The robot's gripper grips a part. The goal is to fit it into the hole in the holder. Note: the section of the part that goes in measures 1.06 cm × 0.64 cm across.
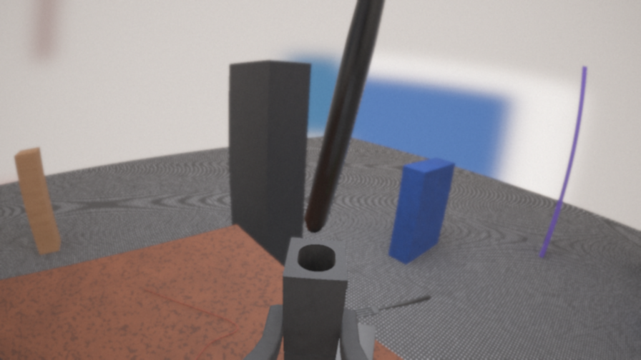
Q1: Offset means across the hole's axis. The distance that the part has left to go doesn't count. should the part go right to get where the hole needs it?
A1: yes
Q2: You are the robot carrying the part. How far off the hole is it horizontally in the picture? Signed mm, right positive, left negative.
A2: -1.3 mm
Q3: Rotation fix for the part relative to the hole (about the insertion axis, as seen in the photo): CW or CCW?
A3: CCW
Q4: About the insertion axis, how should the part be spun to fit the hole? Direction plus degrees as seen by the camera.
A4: CCW 10°
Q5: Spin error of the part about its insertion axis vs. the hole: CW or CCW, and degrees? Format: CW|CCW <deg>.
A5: CW 10
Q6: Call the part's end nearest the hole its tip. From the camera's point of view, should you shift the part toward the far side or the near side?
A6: The far side
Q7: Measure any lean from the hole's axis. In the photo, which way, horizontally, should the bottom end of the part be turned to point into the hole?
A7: Right
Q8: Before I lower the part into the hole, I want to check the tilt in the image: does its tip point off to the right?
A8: No
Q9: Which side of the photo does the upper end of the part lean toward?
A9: The right.
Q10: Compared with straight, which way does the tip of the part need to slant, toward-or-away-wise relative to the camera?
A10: Toward the camera
